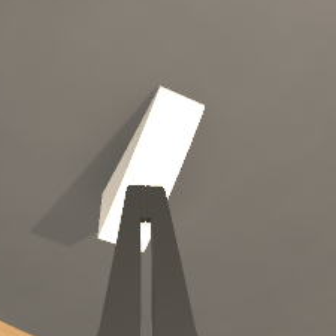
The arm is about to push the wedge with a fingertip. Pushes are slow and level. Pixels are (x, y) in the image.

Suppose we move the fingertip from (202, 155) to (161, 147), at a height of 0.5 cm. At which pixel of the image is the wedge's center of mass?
(142, 181)

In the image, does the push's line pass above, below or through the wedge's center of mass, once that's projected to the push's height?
Above it

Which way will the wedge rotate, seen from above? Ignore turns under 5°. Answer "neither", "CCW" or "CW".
CCW
